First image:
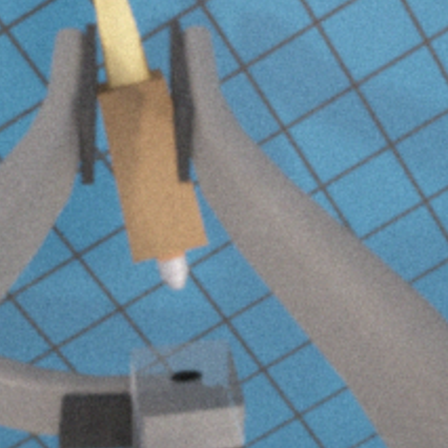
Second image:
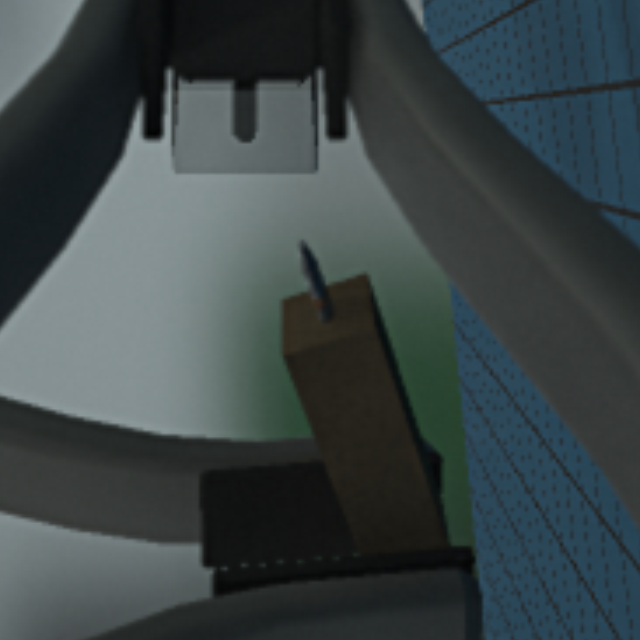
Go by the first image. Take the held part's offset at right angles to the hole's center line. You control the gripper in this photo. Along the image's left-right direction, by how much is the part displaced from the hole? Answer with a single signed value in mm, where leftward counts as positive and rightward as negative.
+1 mm

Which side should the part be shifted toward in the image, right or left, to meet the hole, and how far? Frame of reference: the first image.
Right, 1 mm

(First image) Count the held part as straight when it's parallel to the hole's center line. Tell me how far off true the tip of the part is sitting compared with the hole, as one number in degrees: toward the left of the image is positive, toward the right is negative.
-13°

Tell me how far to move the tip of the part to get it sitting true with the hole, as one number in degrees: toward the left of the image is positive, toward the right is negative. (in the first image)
13°

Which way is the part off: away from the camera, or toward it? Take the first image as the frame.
away

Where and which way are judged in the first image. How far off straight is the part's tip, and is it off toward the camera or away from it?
17°, toward the camera

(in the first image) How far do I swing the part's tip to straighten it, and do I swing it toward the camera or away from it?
17°, away from the camera
